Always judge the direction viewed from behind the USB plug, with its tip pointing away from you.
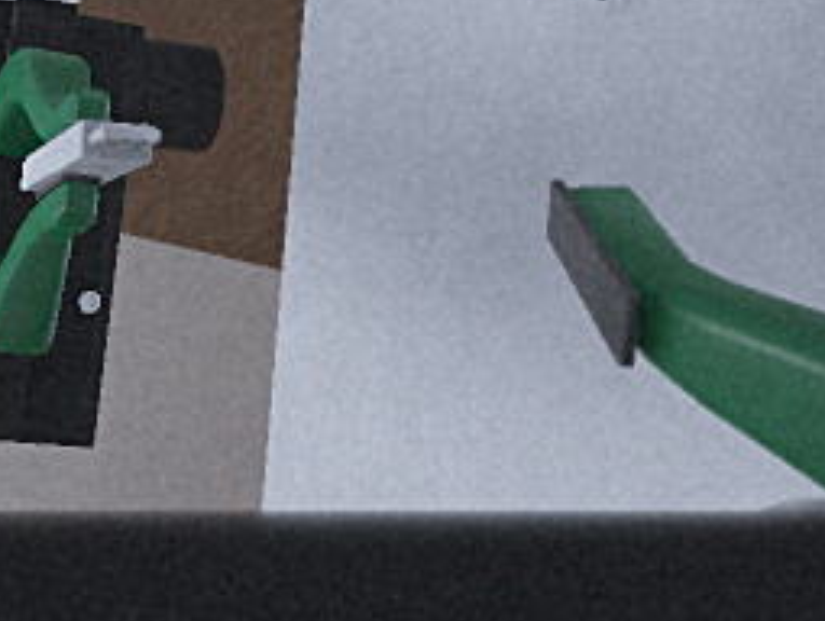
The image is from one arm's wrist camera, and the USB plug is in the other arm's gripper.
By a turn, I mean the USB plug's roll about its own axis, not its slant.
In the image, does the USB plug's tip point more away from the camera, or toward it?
toward
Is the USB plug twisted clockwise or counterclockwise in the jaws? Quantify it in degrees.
5° clockwise
